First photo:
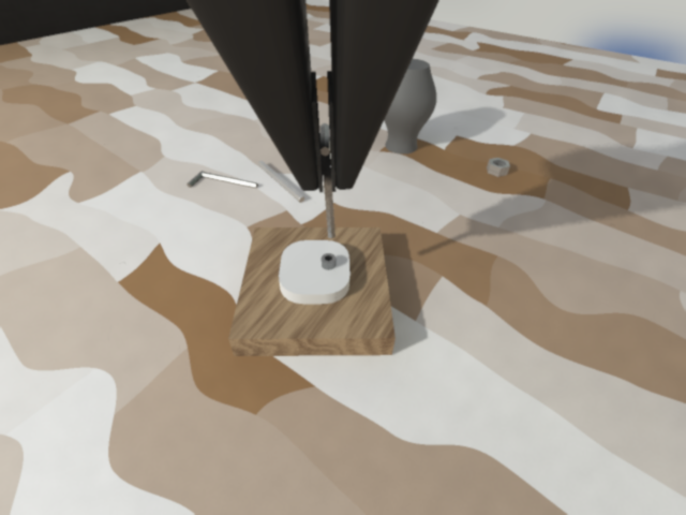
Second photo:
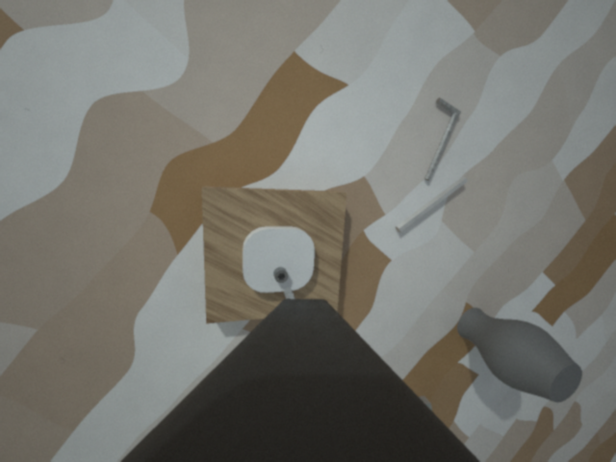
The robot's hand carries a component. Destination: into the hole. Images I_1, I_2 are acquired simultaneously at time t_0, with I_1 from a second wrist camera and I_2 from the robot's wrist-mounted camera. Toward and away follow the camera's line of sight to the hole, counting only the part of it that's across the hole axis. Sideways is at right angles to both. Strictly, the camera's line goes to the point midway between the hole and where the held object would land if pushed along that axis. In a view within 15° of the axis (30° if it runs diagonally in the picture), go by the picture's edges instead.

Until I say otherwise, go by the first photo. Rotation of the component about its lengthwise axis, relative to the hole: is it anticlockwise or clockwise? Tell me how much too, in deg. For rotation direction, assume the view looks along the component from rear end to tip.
Hard to tell from this view: probably between 12 deg clockwise and 20 deg anticlockwise. I'd look again from closer, or from another side.
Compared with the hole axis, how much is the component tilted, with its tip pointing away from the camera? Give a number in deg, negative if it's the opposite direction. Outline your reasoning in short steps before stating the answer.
If it were straight, the component would be seen about 49° from end-on
It's seen about 46° from end-on
Its rear end leans 49 - 46 = 3° nearer to the camera, so its tip points further from the camera
=> 3
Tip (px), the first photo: [331, 236]
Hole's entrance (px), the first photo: [328, 258]
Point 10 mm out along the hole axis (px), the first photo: [328, 241]
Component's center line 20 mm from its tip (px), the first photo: [328, 198]
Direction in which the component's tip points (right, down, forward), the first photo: [0.03, 0.68, 0.73]
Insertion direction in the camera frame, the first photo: [-0.02, 0.72, 0.69]
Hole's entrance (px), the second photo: [281, 276]
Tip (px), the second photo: [287, 290]
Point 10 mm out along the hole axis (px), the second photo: [285, 285]
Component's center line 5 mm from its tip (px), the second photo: [289, 295]
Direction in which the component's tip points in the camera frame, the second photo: [-0.21, -0.16, 0.96]
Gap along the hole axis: 12.1 mm
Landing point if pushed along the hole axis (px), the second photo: [282, 279]
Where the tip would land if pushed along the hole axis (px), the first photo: [331, 257]
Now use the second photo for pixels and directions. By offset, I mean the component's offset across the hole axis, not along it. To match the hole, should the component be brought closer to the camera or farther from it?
Closer
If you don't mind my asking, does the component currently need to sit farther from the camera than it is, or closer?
closer
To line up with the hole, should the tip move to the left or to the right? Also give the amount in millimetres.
0.0 mm
